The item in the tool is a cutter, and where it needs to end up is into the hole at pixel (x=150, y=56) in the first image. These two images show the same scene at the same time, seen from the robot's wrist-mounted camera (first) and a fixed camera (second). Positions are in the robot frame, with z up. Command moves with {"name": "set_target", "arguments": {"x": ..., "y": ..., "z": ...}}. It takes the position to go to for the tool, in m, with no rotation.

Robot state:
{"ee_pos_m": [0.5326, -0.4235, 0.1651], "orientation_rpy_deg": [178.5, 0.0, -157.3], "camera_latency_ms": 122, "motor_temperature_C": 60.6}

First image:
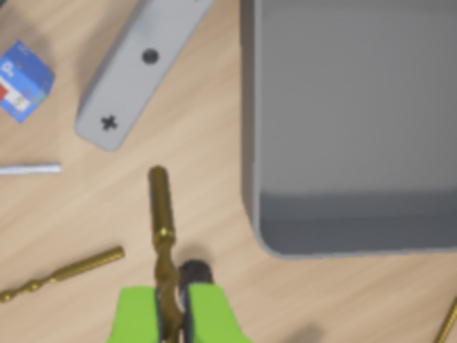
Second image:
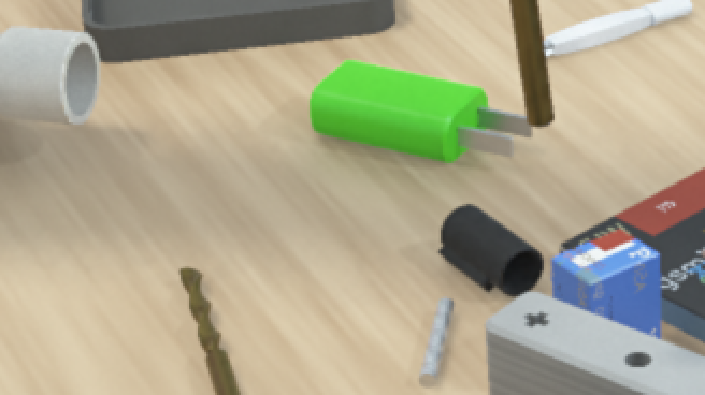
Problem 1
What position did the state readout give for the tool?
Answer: [0.5326, -0.4235, 0.1651]
